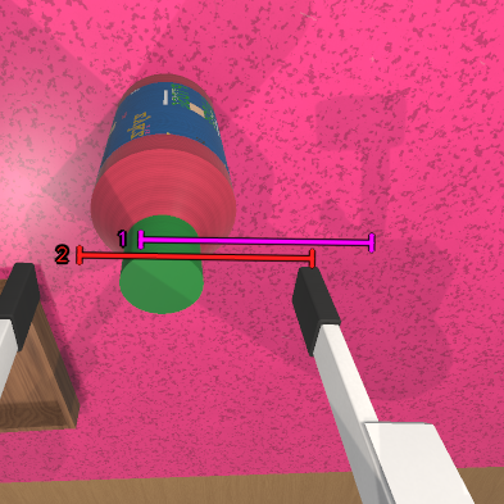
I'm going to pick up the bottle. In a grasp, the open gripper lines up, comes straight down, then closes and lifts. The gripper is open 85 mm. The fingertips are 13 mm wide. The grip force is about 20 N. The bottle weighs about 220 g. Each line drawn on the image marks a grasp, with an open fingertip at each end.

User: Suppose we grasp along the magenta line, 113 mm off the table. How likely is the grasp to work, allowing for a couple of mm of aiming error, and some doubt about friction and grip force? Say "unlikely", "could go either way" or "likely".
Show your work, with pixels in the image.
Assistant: Open fingertips: (140, 239) and (371, 242)
Way in: a finger hits the bottle at (136, 294).
Answer: unlikely
